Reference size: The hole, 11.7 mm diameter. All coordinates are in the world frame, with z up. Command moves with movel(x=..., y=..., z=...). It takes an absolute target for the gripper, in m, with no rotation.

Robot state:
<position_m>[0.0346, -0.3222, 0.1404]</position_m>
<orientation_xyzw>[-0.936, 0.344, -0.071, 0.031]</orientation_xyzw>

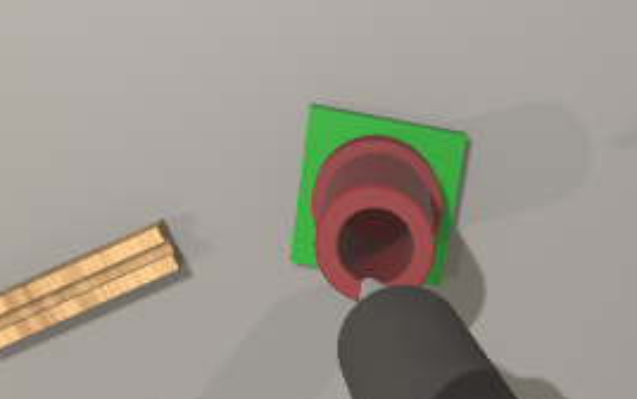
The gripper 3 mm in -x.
movel(x=0.0316, y=-0.3222, z=0.1404)
